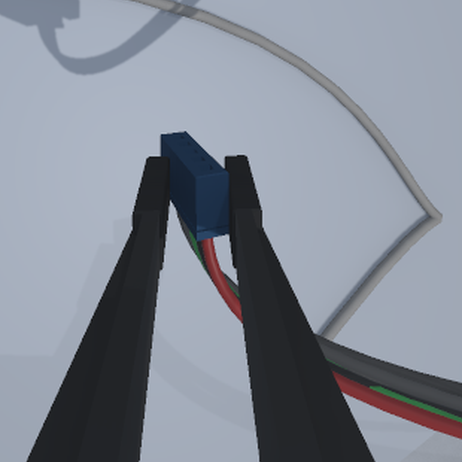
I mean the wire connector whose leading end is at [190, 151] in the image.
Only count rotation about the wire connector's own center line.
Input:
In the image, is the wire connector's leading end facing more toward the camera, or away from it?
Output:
toward

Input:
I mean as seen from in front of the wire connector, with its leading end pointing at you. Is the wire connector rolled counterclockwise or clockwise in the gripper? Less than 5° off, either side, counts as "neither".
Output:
counterclockwise

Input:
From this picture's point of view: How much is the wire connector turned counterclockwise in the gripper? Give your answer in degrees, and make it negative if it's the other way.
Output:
19
